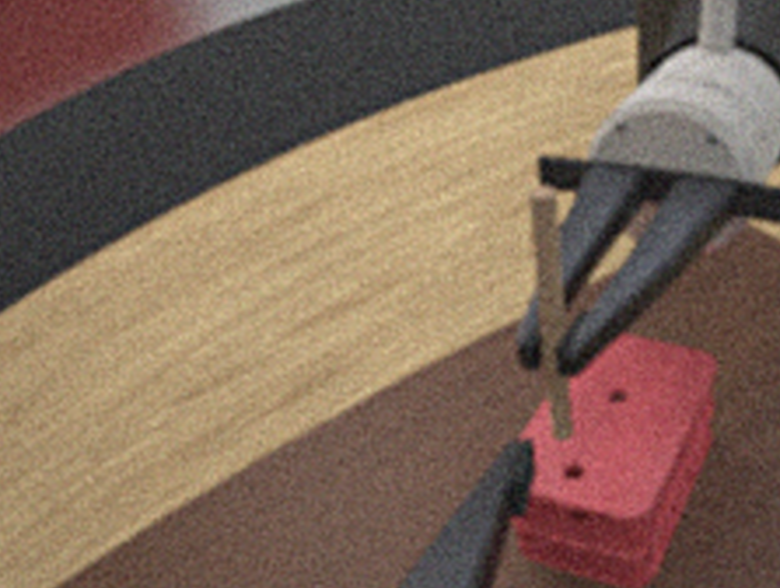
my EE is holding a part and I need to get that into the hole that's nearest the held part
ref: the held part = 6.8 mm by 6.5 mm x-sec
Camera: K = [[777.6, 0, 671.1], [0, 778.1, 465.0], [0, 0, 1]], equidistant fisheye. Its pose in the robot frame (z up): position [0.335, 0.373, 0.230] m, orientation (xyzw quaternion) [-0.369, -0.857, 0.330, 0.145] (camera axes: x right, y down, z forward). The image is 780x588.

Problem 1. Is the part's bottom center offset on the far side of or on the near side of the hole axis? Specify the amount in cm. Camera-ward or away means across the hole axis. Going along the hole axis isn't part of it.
Near side, 0.33 cm

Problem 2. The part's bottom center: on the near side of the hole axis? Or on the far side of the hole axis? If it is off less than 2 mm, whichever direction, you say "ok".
Near side

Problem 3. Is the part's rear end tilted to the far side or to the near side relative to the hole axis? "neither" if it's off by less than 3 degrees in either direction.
neither

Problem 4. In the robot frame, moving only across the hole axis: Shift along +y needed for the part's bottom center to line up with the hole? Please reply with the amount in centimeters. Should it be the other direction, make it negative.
-0.15

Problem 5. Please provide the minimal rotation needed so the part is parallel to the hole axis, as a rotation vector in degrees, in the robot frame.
[2, 1, 0]

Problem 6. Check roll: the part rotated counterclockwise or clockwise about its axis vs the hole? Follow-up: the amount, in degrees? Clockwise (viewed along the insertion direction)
Can't tell exactly from this view: probably between 20.0 degrees clockwise and 34.0 degrees counterclockwise. I'd look again from closer, or from another side.

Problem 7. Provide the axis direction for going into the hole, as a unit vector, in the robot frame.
[0.00, 0.00, -1.00]

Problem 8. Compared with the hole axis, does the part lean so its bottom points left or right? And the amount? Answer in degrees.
Left, 1.5 degrees

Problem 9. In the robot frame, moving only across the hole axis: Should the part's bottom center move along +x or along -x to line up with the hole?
-x

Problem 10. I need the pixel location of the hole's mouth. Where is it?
(573, 471)

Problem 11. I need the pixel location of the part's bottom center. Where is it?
(562, 435)

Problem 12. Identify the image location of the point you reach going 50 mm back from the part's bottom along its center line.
(550, 303)

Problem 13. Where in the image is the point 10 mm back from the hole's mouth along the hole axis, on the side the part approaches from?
(571, 450)

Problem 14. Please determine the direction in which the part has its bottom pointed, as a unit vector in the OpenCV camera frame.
[-0.03, 0.66, 0.75]

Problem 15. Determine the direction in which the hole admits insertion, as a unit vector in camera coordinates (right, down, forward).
[0.00, 0.67, 0.74]

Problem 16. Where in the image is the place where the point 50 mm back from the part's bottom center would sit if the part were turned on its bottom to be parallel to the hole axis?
(545, 302)

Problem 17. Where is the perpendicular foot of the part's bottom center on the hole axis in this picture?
(568, 427)

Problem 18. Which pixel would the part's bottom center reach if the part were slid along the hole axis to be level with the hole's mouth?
(568, 480)
